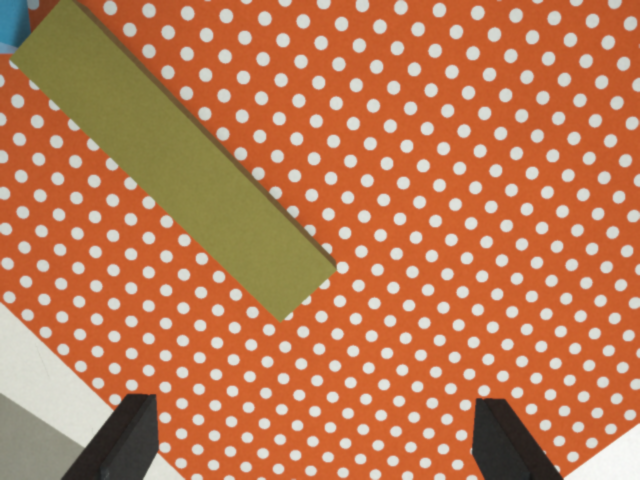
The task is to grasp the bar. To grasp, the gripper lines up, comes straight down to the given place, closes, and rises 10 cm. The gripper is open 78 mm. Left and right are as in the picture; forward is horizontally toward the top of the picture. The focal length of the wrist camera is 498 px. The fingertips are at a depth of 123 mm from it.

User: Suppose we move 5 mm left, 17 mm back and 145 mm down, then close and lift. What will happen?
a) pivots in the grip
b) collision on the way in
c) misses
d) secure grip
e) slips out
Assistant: e
